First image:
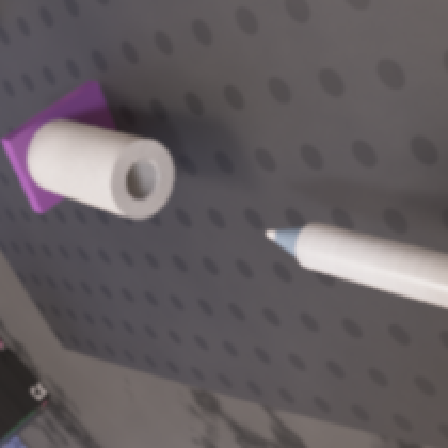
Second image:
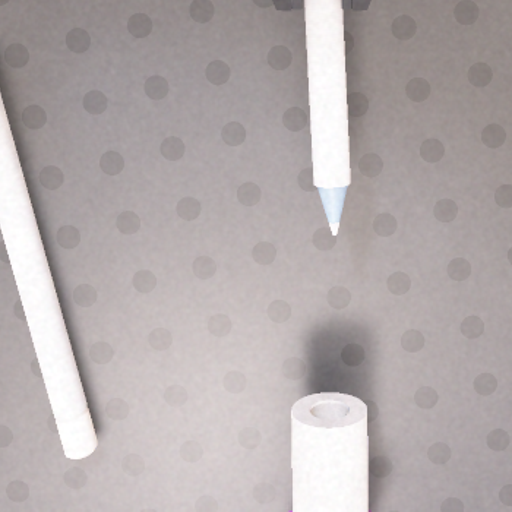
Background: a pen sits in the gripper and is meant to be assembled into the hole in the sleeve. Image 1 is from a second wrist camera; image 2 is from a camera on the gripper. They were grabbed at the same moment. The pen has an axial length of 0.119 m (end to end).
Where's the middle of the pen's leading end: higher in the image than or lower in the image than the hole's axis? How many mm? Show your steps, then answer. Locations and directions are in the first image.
Leading end at (268, 233), hole at (142, 179)
Gap along the axis ≈ 44.7 mm
Pushed straight in, it lands at (135, 192)
Its miss has a component of 15.0 px down in the image
Scale that way ≈ 4.34 px/mm
Offset = 15.0 / 4.34 = 3.5 mm
Final answer: Lower, 3.5 mm
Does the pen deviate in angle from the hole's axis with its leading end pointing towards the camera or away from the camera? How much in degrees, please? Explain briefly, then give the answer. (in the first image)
Leading end at (268, 233)
30 mm back along its center line: (384, 263)
If it were straight, that would be at (386, 268)
The difference has a component of 3.8 px towards the camera
At about 3.33 px/mm, that's 3.8 / 3.33 = 1.1 mm
Its back end leans asin(1.1 / 30) = 2° that way, so its leading end points away from the camera
Final answer: Away, 2°
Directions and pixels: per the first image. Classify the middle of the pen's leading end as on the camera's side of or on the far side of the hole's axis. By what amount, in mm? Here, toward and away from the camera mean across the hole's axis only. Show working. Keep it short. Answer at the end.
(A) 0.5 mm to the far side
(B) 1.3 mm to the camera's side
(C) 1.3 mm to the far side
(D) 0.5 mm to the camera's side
The first image: leading end at (268, 233), hole at (142, 179)
The second image: leading end at (334, 234), hole at (329, 409)
Let g be the gap along the axis, d the offset away from the first image's camera, and s the offset downward in the first image
s ≈ 3.5 mm
In the first image it looks 26.6 mm out along the axis: 0.62 g + 0.79 d - 0.01 s = 26.6
In the second image it looks 38.6 mm out along the axis: 0.9 g + 0.31 d - 0.32 s = 38.6
Solving: g = 44.6 mm, d = -1.3 mm
Final answer: B
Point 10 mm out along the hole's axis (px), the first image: (168, 186)
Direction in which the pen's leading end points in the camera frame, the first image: [-0.79, -0.17, 0.59]
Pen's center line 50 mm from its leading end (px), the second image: (324, 20)
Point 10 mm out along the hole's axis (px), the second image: (329, 370)
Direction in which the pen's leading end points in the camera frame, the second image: [0.05, 0.99, 0.13]
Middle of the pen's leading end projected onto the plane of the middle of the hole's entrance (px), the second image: (336, 415)
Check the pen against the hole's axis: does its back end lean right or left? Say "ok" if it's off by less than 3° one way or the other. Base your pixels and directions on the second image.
ok
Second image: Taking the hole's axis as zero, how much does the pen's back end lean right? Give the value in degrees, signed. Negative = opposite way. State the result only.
-2
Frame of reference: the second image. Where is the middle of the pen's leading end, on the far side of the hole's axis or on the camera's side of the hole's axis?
Camera's side
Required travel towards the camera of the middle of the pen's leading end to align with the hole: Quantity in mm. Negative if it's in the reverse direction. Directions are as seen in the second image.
-3.2
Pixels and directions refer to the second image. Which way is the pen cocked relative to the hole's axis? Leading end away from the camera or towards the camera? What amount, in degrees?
Away, 1°
